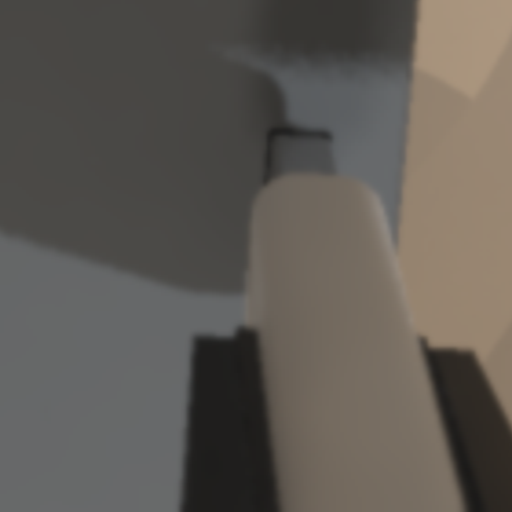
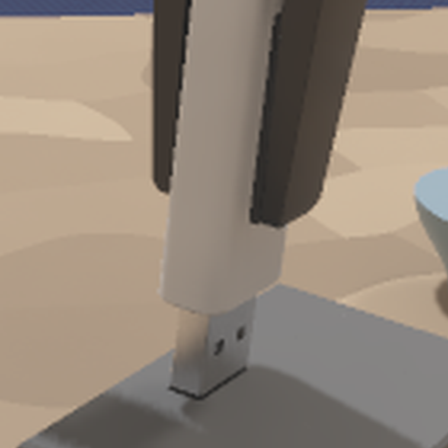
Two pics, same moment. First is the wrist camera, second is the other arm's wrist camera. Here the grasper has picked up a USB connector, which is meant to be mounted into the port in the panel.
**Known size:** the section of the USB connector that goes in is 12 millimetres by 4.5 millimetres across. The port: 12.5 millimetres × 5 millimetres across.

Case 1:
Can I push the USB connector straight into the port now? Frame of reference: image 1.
Yes. It's lined up and straight, so slide it straight in.

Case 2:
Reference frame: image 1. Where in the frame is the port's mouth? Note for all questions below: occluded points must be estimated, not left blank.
(294, 204)

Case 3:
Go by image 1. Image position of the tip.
(295, 207)

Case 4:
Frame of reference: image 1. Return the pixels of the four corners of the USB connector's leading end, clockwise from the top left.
(271, 133), (330, 137), (319, 280), (261, 277)

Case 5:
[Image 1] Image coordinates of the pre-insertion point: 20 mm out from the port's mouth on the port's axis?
(322, 354)

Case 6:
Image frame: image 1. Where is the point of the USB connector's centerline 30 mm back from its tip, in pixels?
(338, 456)

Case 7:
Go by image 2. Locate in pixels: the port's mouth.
(208, 377)

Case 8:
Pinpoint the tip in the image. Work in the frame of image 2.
(209, 375)

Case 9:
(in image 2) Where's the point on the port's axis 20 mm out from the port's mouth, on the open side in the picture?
(226, 229)

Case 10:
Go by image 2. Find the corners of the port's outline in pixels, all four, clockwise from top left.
(165, 388), (217, 355), (250, 367), (200, 401)

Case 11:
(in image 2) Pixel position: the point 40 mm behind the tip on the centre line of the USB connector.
(248, 69)

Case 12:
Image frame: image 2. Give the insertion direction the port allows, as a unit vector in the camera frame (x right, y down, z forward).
[-0.11, 0.92, 0.37]

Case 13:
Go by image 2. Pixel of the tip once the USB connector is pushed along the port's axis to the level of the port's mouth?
(209, 377)

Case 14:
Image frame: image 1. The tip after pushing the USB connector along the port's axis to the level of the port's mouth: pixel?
(295, 206)

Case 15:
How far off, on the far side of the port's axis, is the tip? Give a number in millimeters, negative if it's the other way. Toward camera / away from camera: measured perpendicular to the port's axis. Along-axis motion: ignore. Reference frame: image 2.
0.2
